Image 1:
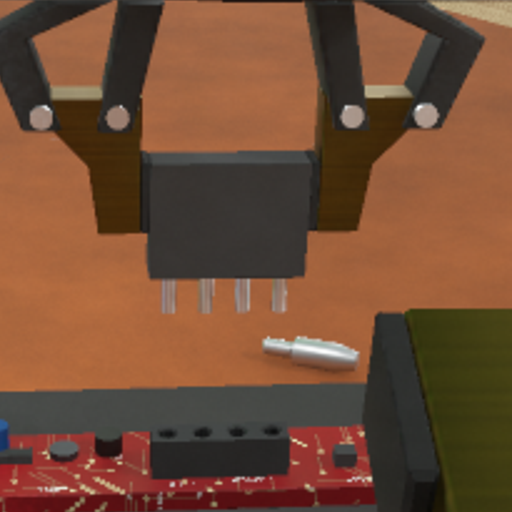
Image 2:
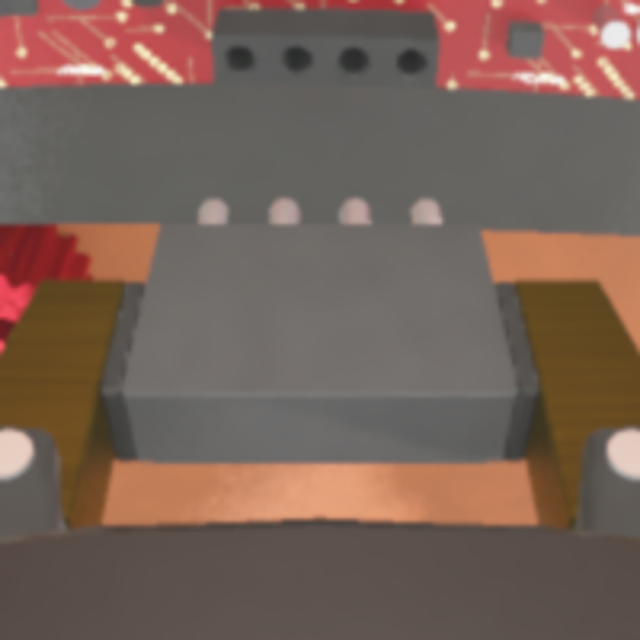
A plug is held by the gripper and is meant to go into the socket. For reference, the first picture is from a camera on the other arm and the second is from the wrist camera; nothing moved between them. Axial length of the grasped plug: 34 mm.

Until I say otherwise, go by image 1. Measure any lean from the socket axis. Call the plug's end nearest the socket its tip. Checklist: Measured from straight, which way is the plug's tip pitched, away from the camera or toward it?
The tip is pitched 2° toward the camera.
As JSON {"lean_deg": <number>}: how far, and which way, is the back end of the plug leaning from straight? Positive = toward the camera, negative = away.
{"lean_deg": -2}
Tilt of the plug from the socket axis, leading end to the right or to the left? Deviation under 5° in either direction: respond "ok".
ok
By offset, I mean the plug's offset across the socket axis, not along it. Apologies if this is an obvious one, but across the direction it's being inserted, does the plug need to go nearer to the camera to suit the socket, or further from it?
further
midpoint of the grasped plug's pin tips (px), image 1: (223, 310)
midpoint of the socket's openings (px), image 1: (219, 431)
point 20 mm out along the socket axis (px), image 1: (221, 353)
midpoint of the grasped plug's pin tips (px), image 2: (319, 210)
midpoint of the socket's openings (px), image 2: (325, 61)
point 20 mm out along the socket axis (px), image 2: (323, 134)
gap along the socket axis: 32.0 mm
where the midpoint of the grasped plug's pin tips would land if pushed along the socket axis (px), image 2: (323, 79)
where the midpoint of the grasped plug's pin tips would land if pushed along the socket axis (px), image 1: (220, 437)
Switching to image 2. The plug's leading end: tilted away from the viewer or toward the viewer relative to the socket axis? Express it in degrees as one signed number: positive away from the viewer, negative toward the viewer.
2
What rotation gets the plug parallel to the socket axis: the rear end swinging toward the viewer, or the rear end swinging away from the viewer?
away
